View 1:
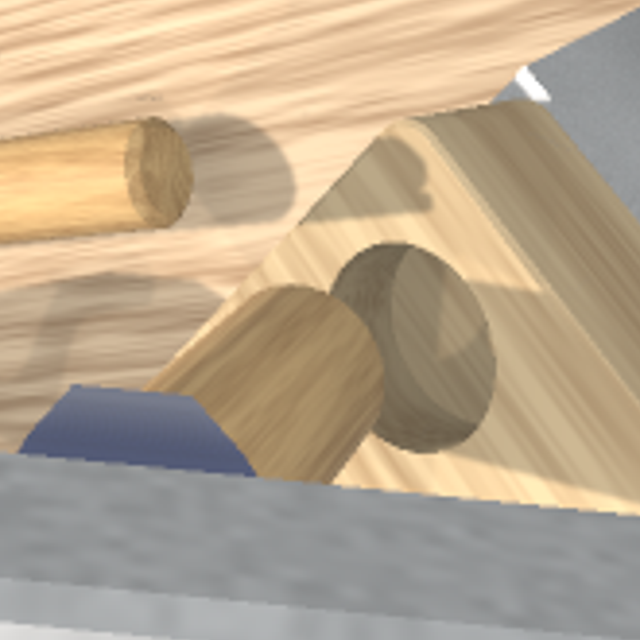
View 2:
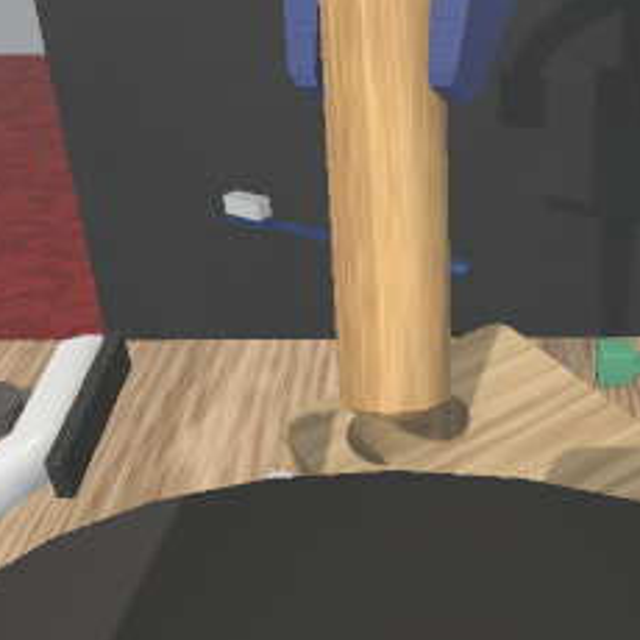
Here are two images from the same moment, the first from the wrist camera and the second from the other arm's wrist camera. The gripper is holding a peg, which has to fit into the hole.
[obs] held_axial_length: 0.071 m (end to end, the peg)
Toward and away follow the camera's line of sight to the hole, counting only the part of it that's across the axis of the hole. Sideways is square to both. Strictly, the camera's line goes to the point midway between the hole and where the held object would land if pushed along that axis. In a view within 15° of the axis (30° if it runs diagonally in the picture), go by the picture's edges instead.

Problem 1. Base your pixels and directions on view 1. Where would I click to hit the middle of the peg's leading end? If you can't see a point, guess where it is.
[305, 366]
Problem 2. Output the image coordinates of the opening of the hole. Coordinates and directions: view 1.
[406, 346]
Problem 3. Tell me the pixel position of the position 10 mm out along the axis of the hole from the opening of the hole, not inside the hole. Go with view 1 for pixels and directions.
[356, 364]
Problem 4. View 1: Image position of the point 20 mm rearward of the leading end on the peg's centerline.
[249, 426]
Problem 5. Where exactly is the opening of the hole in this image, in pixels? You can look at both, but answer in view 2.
[408, 425]
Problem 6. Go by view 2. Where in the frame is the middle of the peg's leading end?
[395, 405]
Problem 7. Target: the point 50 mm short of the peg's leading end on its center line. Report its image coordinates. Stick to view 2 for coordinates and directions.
[385, 110]
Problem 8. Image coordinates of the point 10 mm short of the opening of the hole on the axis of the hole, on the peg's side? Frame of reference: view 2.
[398, 382]
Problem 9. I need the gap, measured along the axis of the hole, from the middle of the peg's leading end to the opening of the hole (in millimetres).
10.0 mm
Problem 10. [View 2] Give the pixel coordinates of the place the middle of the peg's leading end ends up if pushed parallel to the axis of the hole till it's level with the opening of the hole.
[405, 449]
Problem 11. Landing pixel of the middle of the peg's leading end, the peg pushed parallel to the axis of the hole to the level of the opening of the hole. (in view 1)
[356, 349]
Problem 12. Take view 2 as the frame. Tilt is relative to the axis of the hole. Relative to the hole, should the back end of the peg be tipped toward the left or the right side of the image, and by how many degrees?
Toward the left side, 10 degrees
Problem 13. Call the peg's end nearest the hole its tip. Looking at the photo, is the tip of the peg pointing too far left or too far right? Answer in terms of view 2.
It's pointing too far left.
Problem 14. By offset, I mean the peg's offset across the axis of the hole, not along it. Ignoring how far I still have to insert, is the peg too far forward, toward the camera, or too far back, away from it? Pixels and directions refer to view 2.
It's too far forward.
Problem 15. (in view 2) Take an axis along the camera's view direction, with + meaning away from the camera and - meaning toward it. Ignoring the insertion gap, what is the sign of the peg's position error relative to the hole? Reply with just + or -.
-
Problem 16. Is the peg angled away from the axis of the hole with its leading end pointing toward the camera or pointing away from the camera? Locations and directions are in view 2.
toward
